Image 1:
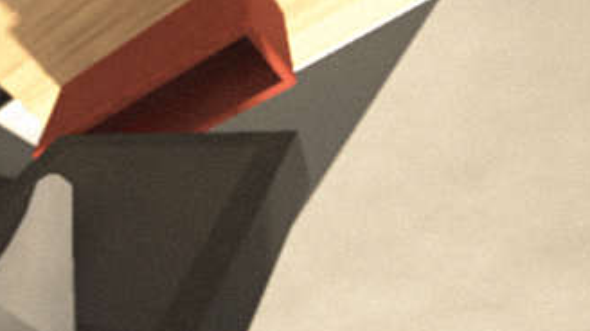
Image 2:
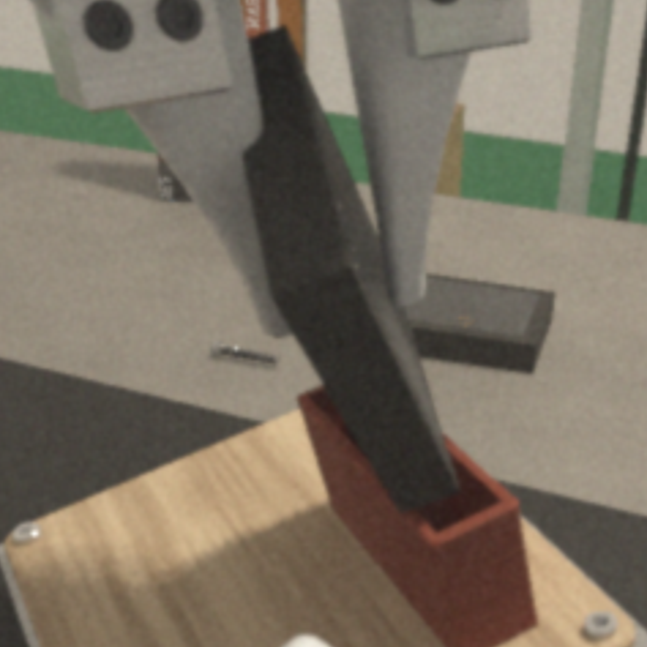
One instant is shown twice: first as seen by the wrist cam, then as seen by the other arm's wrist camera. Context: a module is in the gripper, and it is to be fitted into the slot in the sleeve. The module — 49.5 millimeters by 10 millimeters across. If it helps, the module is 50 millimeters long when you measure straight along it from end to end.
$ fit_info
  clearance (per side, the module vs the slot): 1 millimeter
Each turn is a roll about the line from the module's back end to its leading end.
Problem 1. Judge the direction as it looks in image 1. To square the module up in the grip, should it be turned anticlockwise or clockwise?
anticlockwise
